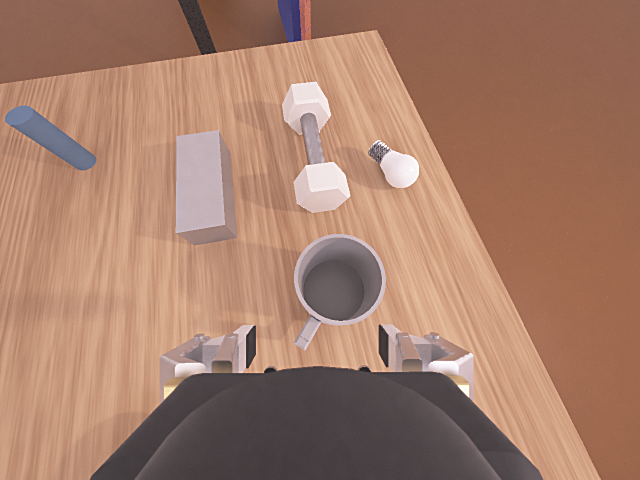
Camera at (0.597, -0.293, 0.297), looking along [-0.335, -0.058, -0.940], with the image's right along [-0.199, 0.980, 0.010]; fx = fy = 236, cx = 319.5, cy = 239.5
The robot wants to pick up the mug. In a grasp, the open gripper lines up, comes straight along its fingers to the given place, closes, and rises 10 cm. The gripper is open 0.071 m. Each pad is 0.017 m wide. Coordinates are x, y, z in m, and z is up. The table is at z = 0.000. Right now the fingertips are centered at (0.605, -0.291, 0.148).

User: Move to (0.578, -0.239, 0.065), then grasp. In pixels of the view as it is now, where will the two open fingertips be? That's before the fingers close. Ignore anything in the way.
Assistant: (340, 315) and (415, 315)

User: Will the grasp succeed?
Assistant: No.
